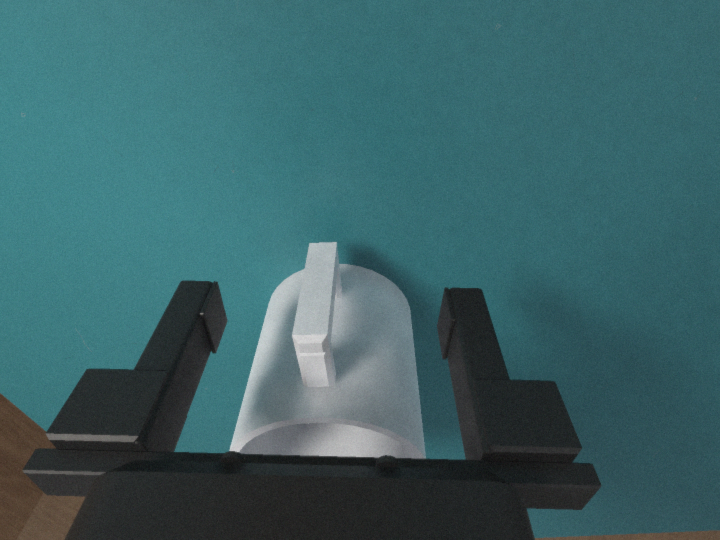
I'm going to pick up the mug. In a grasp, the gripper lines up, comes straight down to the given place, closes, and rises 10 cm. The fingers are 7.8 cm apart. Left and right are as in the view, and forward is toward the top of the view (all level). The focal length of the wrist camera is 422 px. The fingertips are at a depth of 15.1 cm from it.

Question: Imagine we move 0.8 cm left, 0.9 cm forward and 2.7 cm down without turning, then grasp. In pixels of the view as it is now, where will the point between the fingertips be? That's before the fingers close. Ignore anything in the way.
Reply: (314, 239)

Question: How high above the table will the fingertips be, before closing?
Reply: 3.4 cm

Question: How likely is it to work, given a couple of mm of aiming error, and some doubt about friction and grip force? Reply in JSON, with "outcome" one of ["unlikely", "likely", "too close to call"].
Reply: {"outcome": "unlikely"}

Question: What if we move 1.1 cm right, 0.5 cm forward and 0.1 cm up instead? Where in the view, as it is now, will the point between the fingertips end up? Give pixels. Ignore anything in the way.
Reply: (362, 296)

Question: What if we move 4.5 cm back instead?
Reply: (336, 381)
